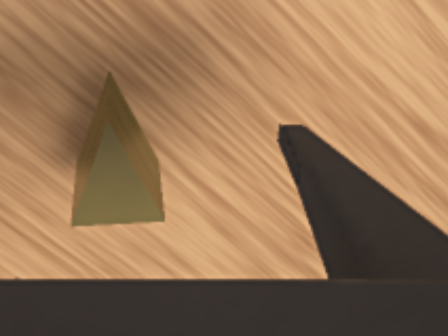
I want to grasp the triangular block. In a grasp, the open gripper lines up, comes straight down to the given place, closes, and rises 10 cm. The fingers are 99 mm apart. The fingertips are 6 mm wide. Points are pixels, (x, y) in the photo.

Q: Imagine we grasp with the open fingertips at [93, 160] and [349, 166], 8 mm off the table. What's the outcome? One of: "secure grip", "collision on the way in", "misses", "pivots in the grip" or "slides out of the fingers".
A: collision on the way in
